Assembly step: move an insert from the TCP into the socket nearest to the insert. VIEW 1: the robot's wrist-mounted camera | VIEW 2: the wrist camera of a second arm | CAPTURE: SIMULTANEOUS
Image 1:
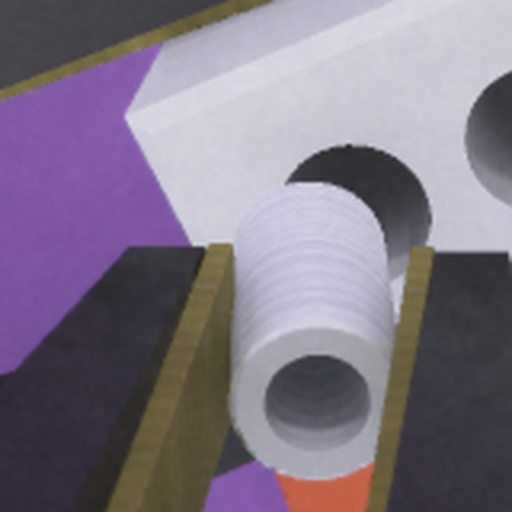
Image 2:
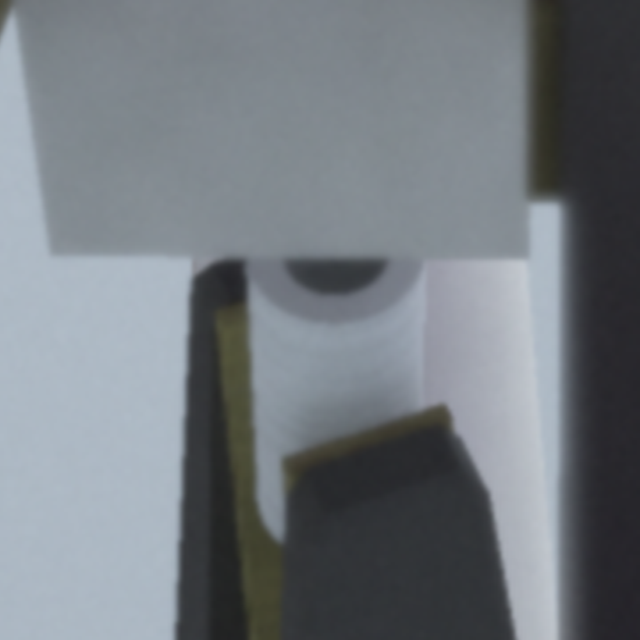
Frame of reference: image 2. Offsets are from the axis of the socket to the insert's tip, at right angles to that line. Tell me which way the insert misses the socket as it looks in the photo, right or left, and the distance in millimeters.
Right, 0.9 millimeters

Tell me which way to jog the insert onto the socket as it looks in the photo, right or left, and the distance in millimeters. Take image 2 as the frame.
Left, 0.9 millimeters

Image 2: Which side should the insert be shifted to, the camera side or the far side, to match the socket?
The far side, 1.9 mm.

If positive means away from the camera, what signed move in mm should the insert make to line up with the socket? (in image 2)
+1.9 mm

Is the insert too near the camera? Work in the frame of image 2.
Yes

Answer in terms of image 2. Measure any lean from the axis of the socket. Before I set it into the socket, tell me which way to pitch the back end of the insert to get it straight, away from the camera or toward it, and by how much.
Toward the camera by 6.6°

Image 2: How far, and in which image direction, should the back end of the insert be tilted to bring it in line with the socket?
1.9° to the right

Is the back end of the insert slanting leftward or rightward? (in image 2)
It slants leftward.

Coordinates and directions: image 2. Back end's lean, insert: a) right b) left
b
